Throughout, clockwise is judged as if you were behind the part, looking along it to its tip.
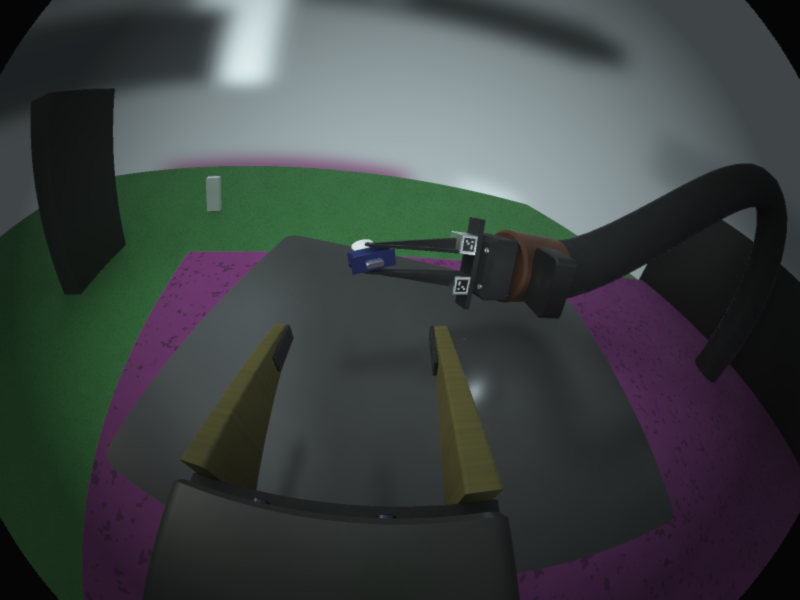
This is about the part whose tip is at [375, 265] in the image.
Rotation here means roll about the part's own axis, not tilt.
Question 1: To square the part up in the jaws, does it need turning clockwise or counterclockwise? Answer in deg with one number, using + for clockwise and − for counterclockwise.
-15
